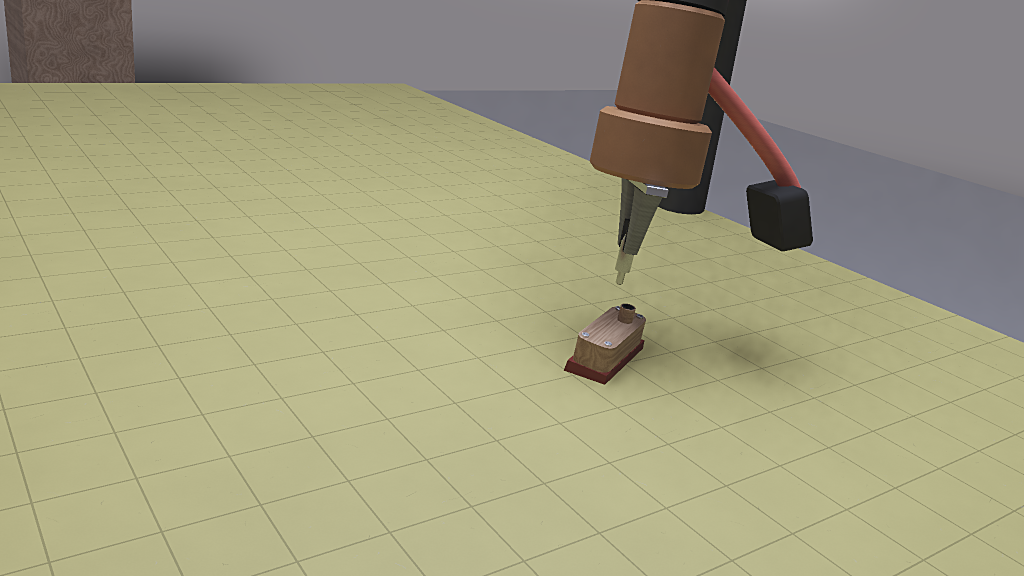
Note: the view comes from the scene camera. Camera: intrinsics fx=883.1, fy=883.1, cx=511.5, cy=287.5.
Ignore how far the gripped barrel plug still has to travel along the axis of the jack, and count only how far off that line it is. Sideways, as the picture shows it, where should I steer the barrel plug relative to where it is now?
Further right
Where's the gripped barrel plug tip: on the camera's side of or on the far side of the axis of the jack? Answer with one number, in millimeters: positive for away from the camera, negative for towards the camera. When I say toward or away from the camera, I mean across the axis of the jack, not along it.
+6.0
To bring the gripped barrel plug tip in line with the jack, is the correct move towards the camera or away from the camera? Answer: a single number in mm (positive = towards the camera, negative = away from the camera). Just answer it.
+6.0
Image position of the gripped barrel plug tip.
(618, 283)
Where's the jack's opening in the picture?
(628, 306)
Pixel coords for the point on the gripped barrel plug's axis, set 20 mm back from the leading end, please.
(625, 258)
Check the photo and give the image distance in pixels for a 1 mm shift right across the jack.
1.4
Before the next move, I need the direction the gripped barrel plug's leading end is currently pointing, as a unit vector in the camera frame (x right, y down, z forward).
[-0.18, 0.91, 0.38]
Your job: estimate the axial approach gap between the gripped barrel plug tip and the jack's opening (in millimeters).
13.6 mm
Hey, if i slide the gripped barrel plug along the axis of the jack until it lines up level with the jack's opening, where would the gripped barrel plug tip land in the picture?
(614, 300)
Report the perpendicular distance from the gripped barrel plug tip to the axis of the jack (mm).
12.3 mm
